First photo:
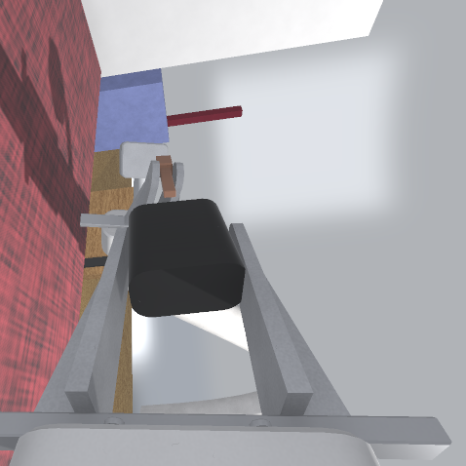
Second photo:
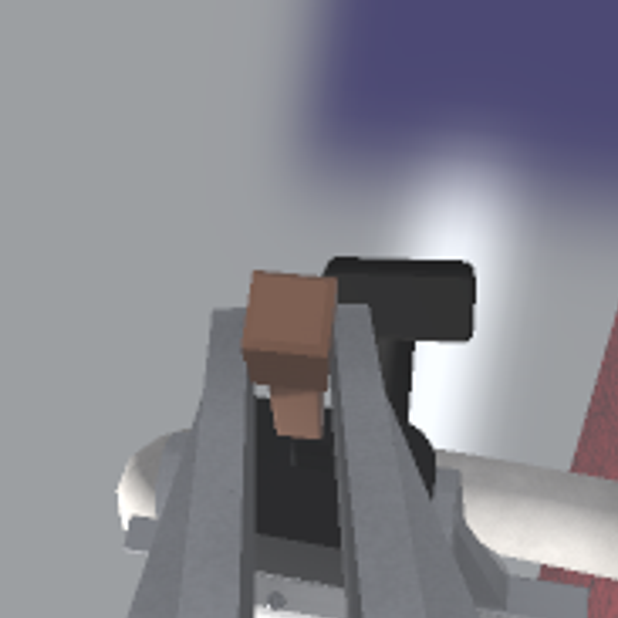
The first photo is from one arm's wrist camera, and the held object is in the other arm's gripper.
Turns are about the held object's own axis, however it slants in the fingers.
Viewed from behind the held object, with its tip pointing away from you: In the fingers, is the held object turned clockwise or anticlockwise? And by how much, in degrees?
Clockwise, 9°
